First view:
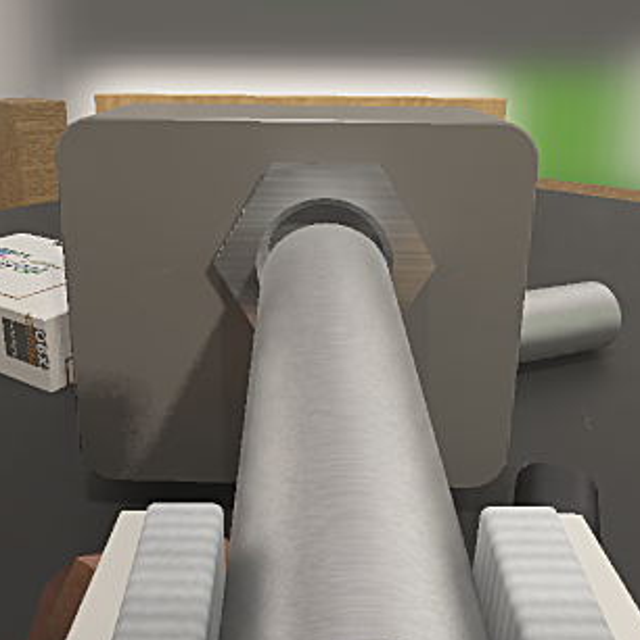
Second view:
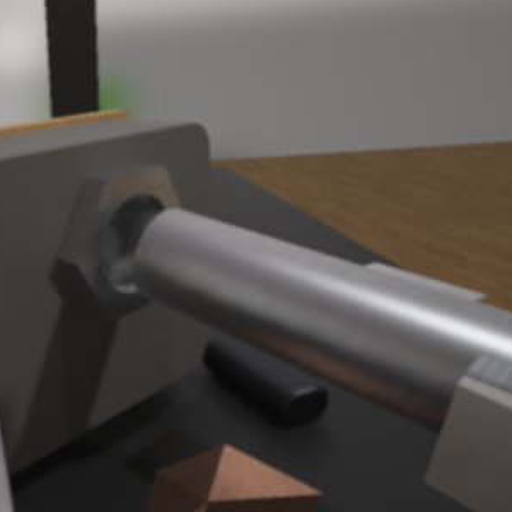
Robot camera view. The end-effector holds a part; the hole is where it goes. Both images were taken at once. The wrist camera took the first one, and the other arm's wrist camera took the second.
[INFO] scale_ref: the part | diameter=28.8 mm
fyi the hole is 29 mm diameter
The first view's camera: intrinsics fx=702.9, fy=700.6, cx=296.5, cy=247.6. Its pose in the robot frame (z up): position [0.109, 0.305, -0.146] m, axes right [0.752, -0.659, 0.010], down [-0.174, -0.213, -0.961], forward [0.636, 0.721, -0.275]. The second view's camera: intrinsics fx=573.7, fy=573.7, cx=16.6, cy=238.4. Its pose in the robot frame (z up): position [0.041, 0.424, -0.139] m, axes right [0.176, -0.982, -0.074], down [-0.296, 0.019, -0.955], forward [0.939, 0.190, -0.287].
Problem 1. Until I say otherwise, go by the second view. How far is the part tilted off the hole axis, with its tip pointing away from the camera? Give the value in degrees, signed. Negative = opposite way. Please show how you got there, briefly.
Tip at (163, 253)
50 mm back along its center line: (329, 317)
If it were straight, that would be at (330, 296)
The difference has a component of 5.9 px away from the camera
At about 1.75 px/mm, that's 5.9 / 1.75 = 3.4 mm
Its tail end leans asin(3.4 / 50) = 4° that way, so its tip points towards the camera
Final answer: -4
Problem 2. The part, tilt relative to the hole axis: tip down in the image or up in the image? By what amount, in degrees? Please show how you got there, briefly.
Tip at (163, 253)
50 mm back along its center line: (329, 317)
If it were straight, that would be at (330, 296)
The difference has a component of 21.3 px down in the image
At about 4.13 px/mm, that's 21.3 / 4.13 = 5.2 mm
Its tail end leans asin(5.2 / 50) = 6° that way, so its tip points up in the image
Final answer: up, 6 degrees
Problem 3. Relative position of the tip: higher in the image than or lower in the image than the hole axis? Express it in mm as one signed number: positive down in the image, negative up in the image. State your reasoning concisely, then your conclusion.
Tip at (163, 253), hole at (137, 243)
Gap along the axis ≈ 10.3 mm
Pushed straight in, it lands at (137, 246)
Its miss has a component of 3.0 px down in the image
Scale that way ≈ 3.12 px/mm
Offset = 3.0 / 3.12 = 1.0 mm
Final answer: 1.0
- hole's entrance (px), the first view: (324, 265)
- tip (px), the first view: (325, 283)
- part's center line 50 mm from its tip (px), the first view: (335, 419)
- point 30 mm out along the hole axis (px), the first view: (326, 310)
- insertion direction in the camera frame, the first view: [0.02, -0.27, 0.96]
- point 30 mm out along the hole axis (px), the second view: (219, 264)
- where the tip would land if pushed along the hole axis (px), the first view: (324, 269)
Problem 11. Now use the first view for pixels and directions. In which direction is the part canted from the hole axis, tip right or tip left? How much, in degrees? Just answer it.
left, 1 degree
